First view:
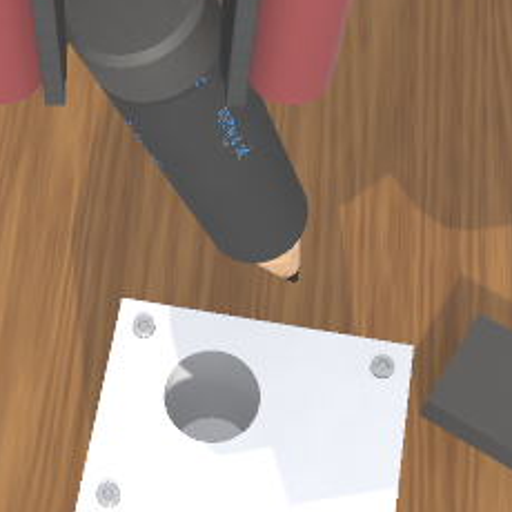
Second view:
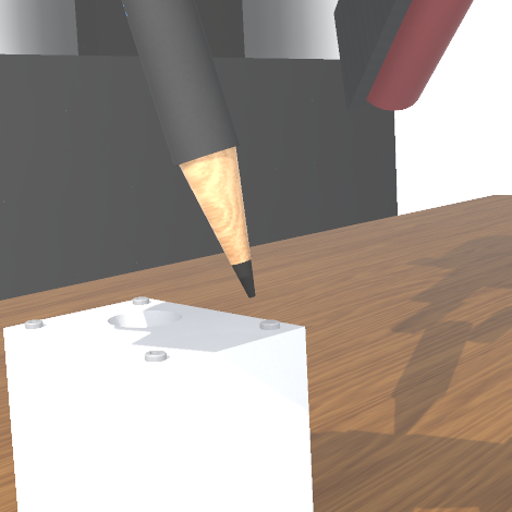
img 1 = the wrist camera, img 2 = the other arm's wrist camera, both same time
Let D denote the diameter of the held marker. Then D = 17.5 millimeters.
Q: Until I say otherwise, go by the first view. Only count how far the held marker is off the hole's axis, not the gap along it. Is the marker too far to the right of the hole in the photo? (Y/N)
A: Y
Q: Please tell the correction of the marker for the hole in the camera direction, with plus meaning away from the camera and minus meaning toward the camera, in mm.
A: -25.0 mm
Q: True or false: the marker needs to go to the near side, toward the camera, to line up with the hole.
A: True
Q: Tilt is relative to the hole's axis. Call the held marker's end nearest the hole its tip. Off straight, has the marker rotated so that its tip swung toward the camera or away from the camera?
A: Away from the camera
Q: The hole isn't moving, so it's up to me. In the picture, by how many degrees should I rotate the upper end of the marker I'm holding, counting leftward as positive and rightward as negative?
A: -13°
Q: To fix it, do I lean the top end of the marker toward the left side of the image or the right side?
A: Right side
